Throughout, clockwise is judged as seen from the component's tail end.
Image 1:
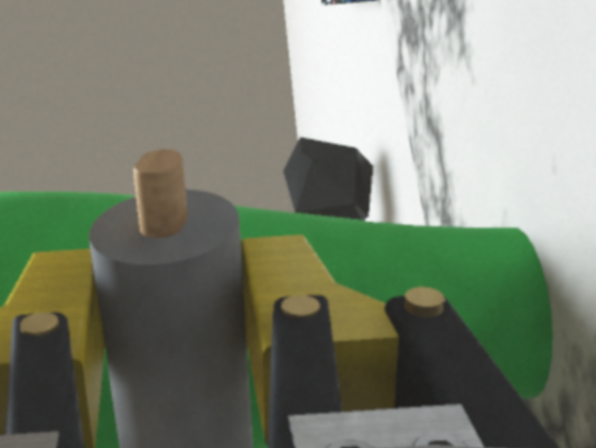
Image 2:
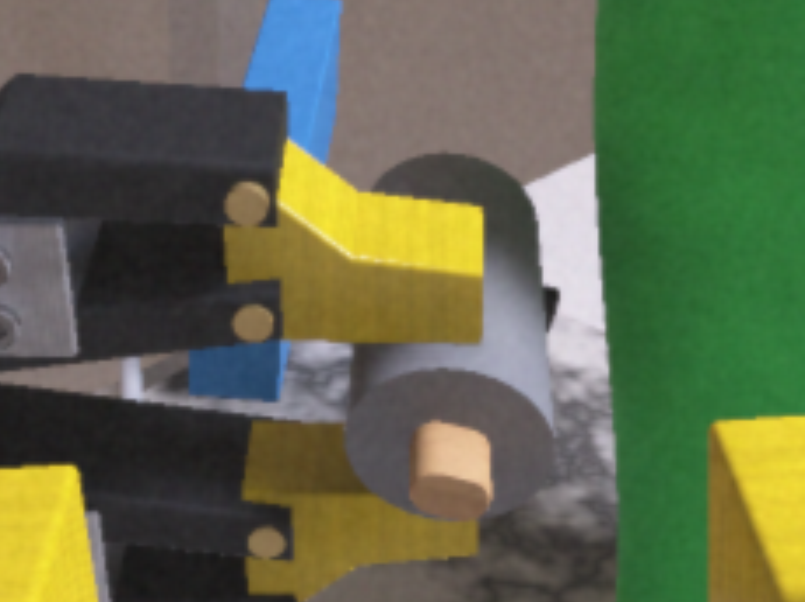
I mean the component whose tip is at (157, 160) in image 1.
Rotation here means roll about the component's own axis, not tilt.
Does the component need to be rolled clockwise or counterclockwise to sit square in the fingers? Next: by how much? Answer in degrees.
clockwise, 16°
